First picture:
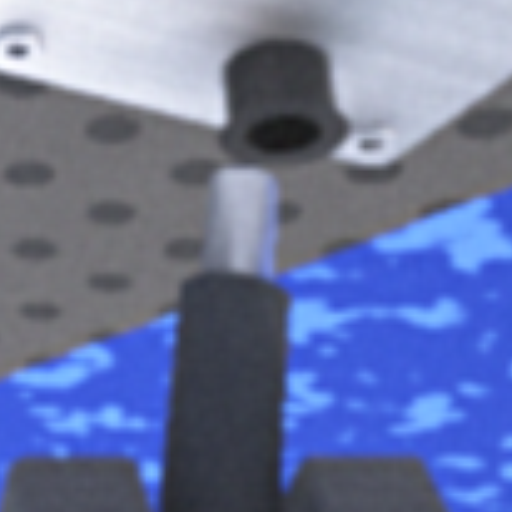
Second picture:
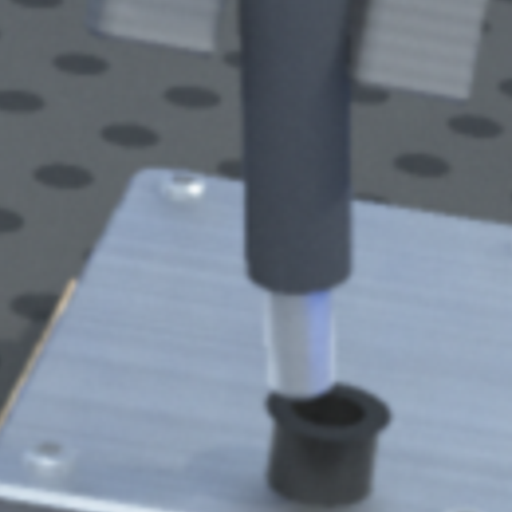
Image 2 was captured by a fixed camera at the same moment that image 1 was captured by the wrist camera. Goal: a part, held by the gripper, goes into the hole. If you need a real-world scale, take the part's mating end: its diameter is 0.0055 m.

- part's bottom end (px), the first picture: [243, 176]
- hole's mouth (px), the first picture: [283, 134]
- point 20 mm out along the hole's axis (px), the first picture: [309, 358]
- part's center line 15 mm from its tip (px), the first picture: [231, 341]
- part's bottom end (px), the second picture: [301, 387]
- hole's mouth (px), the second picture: [328, 410]
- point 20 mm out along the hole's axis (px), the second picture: [356, 190]
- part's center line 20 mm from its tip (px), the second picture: [297, 170]
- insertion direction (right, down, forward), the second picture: [-0.14, 0.93, 0.33]
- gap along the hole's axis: 3.1 mm
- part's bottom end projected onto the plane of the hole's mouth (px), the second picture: [297, 421]
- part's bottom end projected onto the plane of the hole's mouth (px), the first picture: [240, 144]

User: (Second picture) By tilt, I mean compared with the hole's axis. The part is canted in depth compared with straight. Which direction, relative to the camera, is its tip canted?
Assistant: Away from the camera

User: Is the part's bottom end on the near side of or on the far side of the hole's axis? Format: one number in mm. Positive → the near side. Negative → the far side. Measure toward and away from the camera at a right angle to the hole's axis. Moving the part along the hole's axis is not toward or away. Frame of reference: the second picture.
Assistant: 2.7

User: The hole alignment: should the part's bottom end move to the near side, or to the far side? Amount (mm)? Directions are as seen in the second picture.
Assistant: 2.7 mm to the far side

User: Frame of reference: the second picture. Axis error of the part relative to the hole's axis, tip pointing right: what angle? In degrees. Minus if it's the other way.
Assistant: 7

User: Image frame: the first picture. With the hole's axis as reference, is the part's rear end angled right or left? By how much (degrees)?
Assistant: 8° left

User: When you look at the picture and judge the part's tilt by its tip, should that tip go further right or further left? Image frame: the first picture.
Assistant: The tip should go further left.
